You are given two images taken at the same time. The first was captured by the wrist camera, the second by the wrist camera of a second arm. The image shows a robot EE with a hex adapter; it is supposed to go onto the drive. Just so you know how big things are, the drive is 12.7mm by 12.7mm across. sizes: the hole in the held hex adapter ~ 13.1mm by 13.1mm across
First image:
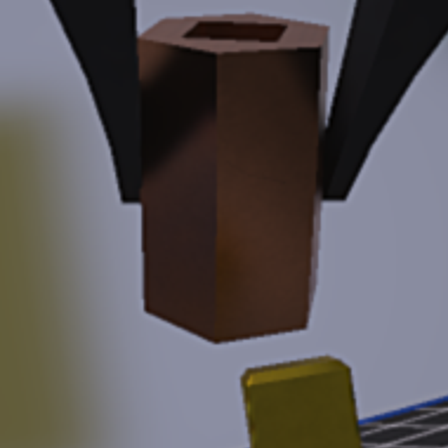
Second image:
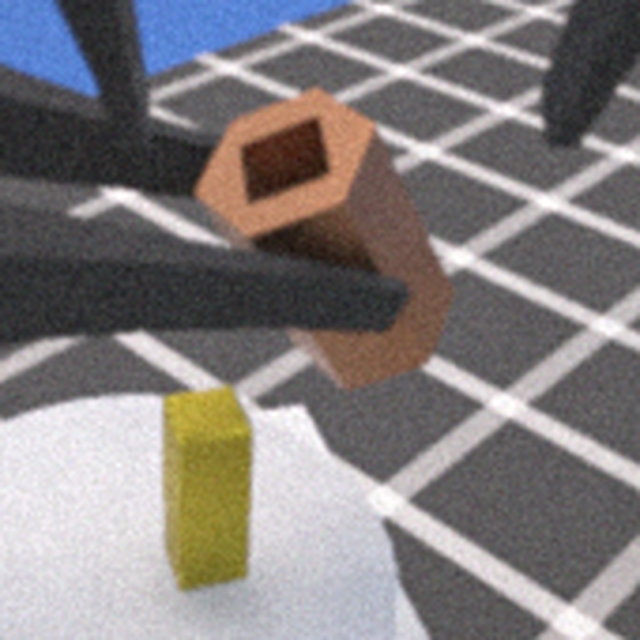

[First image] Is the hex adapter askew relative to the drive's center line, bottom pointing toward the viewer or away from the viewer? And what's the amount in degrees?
28° away
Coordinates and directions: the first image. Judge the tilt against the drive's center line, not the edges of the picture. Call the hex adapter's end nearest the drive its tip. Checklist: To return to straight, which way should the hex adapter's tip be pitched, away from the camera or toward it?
The tip should be pitched 28° toward the camera.
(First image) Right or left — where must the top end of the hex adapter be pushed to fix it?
It must be pushed to the left.
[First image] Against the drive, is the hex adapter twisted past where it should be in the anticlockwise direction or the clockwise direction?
clockwise
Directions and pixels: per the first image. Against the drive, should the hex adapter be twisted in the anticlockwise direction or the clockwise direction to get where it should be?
anticlockwise
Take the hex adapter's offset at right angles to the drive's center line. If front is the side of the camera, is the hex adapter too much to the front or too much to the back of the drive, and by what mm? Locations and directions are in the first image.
Too much to the back, 30 mm.
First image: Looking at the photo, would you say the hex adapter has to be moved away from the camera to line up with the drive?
No
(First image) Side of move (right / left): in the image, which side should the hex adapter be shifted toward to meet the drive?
Right
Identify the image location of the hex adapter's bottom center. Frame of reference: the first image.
[232, 299]
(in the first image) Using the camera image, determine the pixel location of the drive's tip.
[291, 364]
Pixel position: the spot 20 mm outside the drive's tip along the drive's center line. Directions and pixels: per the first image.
[265, 202]
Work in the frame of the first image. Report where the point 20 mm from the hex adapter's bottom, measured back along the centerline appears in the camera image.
[235, 178]
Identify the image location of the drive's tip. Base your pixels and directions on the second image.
[207, 409]
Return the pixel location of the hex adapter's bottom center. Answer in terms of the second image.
[375, 320]
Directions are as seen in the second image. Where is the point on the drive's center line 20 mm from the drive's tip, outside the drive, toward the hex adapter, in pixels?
[209, 308]
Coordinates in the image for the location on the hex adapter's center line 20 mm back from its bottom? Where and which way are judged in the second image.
[334, 249]
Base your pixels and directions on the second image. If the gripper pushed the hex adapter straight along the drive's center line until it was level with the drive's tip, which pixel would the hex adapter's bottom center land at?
[370, 363]
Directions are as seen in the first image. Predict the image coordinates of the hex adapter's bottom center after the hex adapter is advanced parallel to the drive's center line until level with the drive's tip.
[241, 357]
